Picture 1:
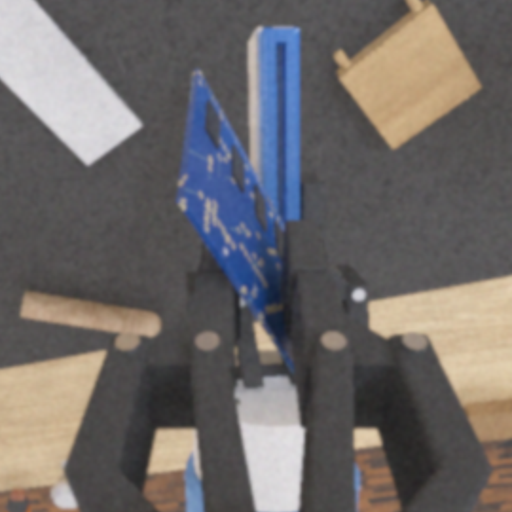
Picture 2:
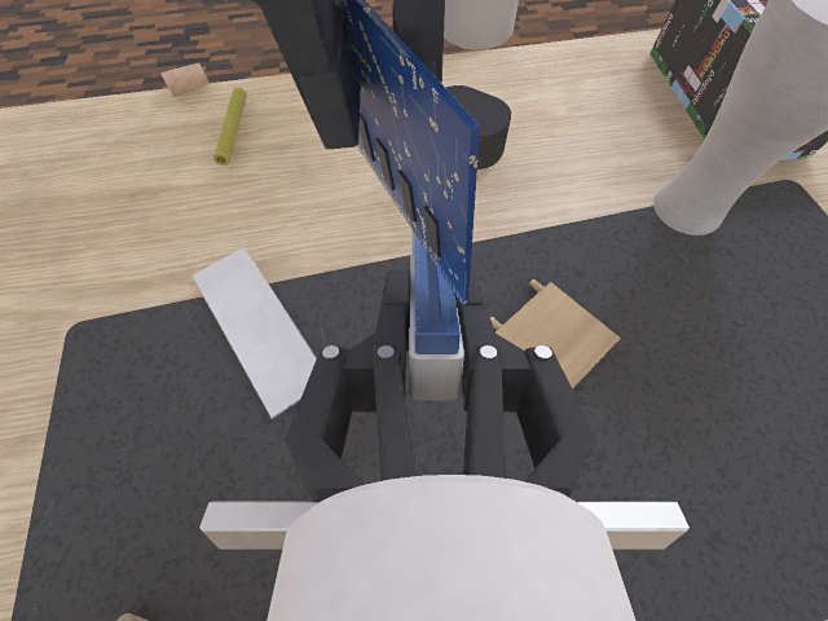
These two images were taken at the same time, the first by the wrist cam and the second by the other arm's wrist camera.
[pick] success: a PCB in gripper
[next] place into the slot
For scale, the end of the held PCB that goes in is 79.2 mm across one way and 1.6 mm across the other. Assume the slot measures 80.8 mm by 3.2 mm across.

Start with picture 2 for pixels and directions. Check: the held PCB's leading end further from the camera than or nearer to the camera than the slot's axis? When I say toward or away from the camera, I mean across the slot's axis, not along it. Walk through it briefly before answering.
Leading end at [402, 210], slot at [431, 256]
Gap along the axis ≈ 18.2 mm
Pushed straight in, it lands at [403, 260]
Its miss has a component of 4.3 px nearer to the camera
Scale that way ≈ 1.3 px/mm
Offset = 4.3 / 1.3 = 3.3 mm
Answer: Nearer

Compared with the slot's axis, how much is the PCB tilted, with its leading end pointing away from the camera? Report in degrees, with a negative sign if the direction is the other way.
30

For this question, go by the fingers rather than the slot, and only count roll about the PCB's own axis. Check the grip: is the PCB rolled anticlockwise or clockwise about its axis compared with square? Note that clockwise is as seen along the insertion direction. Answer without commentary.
Anticlockwise

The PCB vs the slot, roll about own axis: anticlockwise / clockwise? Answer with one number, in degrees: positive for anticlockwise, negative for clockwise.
26
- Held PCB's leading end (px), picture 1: [259, 184]
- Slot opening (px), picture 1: [281, 171]
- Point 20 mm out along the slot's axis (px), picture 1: [293, 173]
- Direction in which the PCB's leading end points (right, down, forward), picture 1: [0.01, -0.68, 0.74]
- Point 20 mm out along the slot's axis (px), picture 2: [433, 202]
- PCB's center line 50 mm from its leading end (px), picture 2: [374, 57]
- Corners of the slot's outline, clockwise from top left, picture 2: [424, 215], [431, 215], [442, 323], [431, 323]
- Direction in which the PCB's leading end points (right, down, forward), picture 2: [0.09, 0.42, 0.90]
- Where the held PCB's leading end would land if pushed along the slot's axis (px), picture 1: [252, 182]
